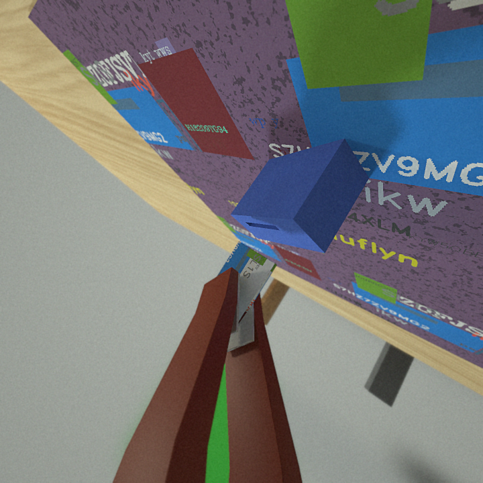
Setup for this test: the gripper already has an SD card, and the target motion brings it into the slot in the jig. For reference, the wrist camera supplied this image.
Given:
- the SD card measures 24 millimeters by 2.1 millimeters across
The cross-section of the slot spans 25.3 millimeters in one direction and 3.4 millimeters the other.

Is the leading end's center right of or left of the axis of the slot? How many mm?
Right, 5 mm
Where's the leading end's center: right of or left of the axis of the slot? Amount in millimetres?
Right, 5 mm
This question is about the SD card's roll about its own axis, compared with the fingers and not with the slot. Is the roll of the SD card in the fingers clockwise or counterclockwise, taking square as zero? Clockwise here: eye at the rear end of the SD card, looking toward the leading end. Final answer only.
Clockwise
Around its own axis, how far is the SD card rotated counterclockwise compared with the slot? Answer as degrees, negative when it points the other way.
-19
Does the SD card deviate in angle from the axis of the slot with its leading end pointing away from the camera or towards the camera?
Towards
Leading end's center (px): (256,252)
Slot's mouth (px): (261,225)
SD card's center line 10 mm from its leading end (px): (245,270)
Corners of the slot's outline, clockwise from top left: (245,222), (275,225), (280,230), (249,226)
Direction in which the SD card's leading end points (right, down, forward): [0.53, -0.85, 0.02]
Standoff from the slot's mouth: 12 mm
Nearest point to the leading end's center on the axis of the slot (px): (246,247)
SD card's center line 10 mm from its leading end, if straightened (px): (244,270)
